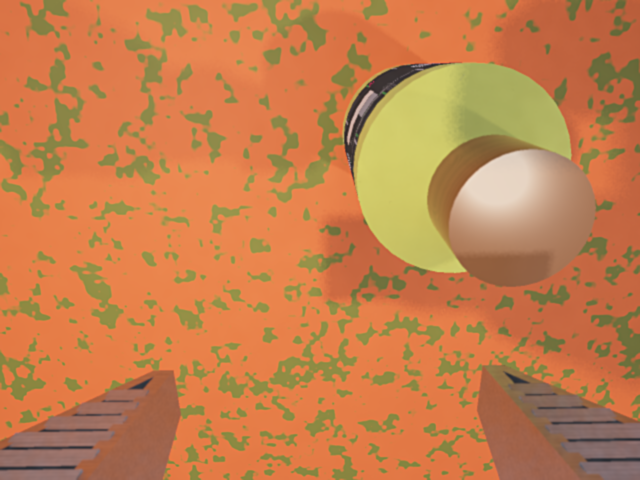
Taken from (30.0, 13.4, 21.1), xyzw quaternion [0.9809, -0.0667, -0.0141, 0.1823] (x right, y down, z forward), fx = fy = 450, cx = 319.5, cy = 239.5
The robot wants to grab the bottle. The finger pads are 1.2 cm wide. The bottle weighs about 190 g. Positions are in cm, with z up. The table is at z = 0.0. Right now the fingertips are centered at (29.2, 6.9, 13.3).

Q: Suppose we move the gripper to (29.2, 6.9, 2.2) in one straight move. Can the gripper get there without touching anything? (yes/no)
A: no

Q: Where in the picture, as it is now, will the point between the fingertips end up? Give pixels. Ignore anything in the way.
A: (324, 223)

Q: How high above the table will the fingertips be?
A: 2.2 cm

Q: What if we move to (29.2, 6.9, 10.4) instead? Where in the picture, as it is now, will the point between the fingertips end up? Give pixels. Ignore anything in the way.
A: (326, 320)

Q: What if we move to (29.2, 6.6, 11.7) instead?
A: (328, 358)
